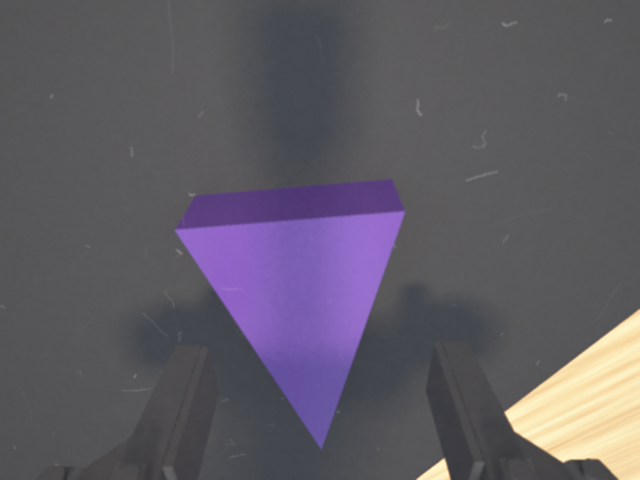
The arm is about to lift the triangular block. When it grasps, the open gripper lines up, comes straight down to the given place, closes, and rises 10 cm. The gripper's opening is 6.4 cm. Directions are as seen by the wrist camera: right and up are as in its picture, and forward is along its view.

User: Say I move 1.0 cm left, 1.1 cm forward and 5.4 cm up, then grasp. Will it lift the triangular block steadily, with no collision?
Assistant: No.

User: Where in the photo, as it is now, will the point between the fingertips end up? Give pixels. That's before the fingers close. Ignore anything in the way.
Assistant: [289, 192]

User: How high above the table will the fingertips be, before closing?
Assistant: 0.4 cm
